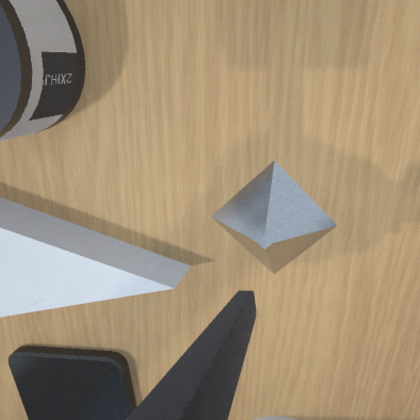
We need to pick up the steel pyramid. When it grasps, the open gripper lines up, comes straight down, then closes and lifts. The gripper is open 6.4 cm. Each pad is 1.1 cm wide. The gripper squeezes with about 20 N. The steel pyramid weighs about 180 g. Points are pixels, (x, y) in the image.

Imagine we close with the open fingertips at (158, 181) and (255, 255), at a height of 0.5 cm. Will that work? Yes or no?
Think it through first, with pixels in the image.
Way in: a finger hits the steel pyramid at (265, 259).
Answer: No
